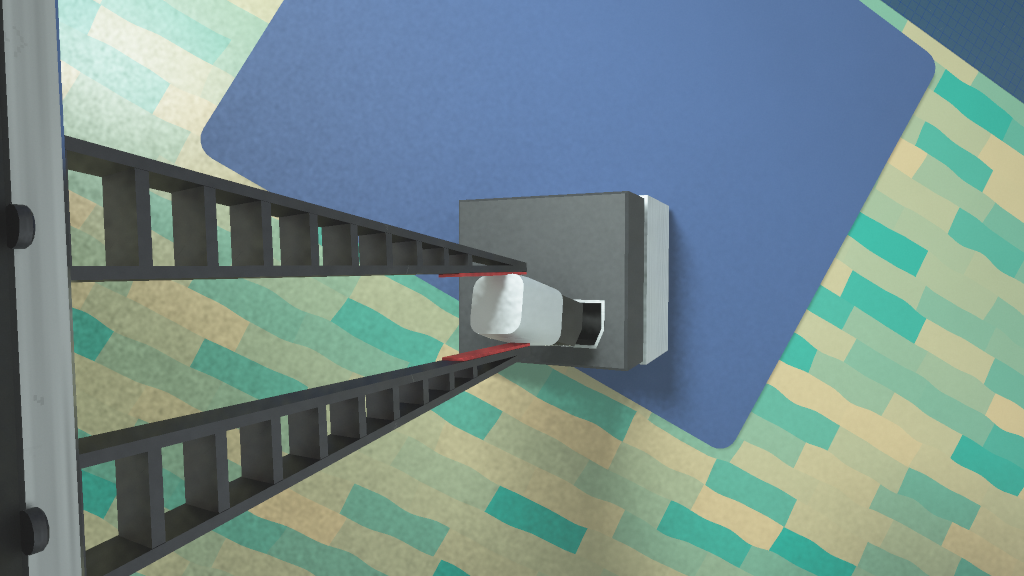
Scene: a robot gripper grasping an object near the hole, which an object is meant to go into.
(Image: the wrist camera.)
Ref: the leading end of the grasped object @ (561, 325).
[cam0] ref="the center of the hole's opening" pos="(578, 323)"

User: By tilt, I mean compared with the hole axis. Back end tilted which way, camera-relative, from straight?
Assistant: Away from the camera.
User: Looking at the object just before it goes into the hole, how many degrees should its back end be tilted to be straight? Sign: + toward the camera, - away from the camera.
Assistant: +5°
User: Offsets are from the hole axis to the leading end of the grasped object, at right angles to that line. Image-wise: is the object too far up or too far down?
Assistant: Too far up
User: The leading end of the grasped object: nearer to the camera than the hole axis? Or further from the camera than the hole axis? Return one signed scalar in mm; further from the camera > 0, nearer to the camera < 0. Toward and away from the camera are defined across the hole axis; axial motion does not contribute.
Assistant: 1.9
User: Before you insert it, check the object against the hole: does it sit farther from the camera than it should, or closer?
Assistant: Farther
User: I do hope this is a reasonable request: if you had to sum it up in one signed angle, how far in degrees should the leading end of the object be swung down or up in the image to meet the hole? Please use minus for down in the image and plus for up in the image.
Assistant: +16°
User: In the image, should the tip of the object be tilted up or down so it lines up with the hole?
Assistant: up
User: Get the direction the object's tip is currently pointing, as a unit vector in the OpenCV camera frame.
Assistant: [0.55, 0.22, 0.81]
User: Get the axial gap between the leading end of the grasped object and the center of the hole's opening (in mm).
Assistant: 11.7 mm
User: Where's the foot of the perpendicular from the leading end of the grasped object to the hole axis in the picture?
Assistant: (567, 326)
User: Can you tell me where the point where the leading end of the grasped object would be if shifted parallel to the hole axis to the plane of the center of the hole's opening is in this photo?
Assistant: (573, 322)
